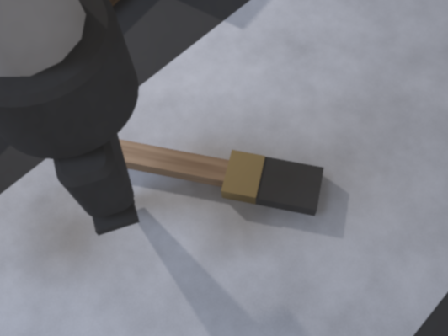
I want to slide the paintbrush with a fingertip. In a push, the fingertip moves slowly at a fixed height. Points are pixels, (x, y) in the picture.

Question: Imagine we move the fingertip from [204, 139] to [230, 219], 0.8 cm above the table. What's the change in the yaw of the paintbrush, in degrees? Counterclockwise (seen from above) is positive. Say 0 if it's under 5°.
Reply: 38
